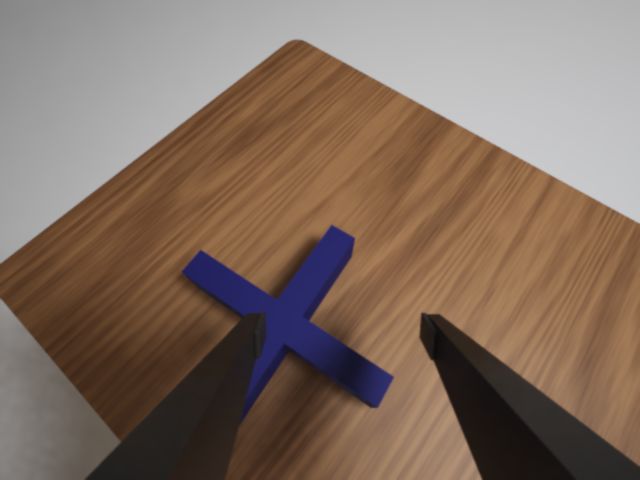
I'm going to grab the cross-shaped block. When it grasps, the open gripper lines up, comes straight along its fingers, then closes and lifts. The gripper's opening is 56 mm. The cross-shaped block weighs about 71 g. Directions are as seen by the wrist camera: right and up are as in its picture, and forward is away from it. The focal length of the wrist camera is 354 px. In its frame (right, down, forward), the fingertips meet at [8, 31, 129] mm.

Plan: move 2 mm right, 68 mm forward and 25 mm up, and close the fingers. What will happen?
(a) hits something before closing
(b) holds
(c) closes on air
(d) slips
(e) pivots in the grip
b

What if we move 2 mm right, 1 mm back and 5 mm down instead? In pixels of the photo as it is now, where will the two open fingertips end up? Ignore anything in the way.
[270, 339] and [425, 340]

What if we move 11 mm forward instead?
[270, 317] and [412, 318]

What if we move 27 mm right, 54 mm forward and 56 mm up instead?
[334, 191] and [443, 192]

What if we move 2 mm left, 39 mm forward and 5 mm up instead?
[275, 294] and [393, 295]
